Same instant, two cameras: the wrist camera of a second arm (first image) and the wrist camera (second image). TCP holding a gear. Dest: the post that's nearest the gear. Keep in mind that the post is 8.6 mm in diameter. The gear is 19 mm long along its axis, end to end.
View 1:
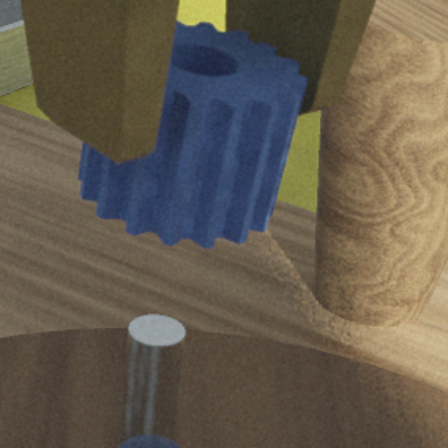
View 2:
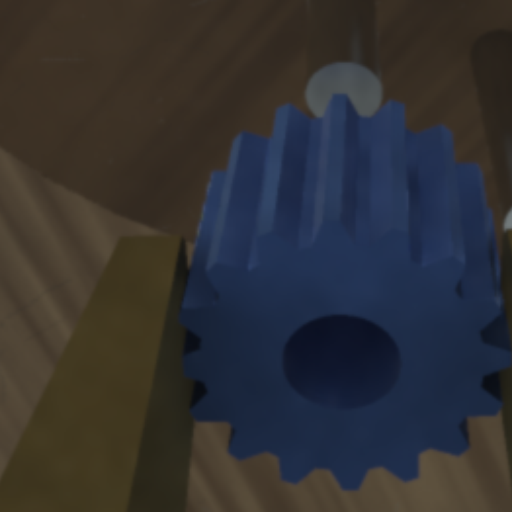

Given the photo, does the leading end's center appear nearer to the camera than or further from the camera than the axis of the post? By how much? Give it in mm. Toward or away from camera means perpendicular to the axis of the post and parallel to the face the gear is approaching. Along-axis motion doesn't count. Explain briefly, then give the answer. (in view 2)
View 2: leading end at (347, 219), post at (344, 94)
View 1: leading end at (175, 195), post at (157, 330)
Let g be the gap along the axis, d the offset away from view 2's camera, and s the offset to the right in view 2
s ≈ 0.0 mm
In view 2 it looks 11.7 mm out along the axis: 0.56 g + 0.83 d = 11.7
In view 1 it looks 18.6 mm out along the axis: 0.84 g + 0.4 d - 0.36 s = 18.6
Solving: g = 22.7 mm, d = -1.2 mm
Answer: nearer, 1.2 mm
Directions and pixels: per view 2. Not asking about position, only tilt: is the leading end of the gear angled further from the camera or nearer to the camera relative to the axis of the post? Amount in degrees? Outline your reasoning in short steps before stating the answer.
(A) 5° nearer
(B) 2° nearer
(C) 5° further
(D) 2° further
If it were straight, the gear would be seen about 40° from end-on
It's seen about 35° from end-on
Its back end leans 40 - 35 = 5° nearer to the camera, so its leading end points further from the camera
Answer: C
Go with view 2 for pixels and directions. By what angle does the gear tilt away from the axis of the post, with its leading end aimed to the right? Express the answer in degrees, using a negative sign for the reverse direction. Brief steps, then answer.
Leading end at (347, 219)
10 mm back along its center line: (344, 287)
If it were straight, that would be at (349, 294)
The difference has a component of 4.8 px to the left
At about 11.45 px/mm, that's 4.8 / 11.45 = 0.4 mm
Its back end leans asin(0.4 / 10) = 2° that way, so its leading end points to the right
Answer: 2
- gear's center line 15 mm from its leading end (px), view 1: (195, 92)
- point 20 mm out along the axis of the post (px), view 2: (347, 211)
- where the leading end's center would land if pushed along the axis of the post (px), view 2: (344, 85)
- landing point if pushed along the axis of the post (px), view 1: (161, 333)
